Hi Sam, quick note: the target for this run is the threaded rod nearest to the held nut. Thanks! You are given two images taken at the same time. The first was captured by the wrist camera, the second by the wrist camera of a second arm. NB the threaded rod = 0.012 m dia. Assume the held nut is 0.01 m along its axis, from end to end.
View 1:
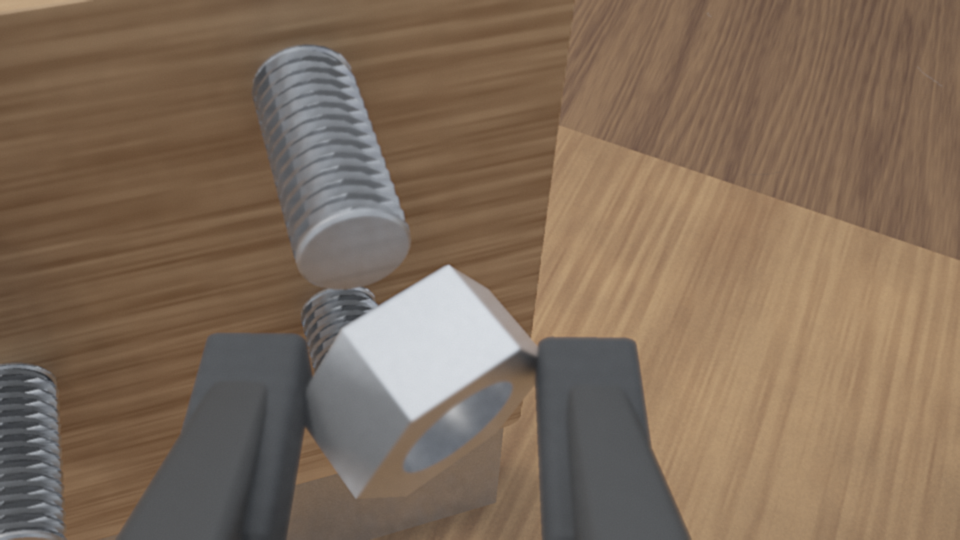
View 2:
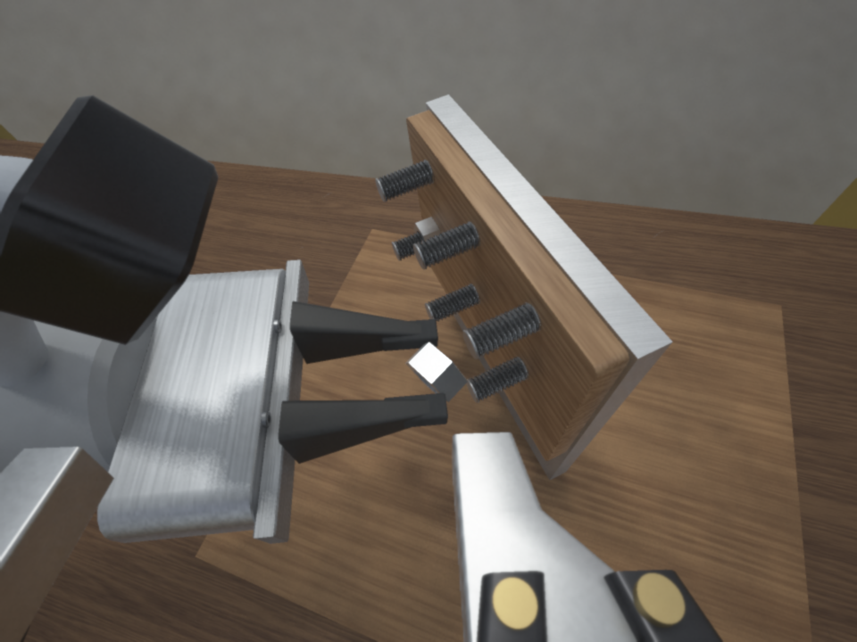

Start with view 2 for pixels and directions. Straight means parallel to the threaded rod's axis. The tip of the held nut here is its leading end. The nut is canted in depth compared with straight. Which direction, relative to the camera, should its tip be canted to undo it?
Toward the camera
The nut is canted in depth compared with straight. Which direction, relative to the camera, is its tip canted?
Away from the camera
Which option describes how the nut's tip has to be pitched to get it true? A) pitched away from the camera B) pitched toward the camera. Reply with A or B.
B
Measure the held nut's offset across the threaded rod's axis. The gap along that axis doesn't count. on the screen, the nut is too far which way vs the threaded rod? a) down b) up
a
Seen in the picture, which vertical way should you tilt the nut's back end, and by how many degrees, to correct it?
Up, 21°
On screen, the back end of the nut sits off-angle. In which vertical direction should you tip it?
Up
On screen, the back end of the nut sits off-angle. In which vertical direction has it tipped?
Down
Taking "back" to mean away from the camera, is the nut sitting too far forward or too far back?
too far back
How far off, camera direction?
1 mm too far from the camera.
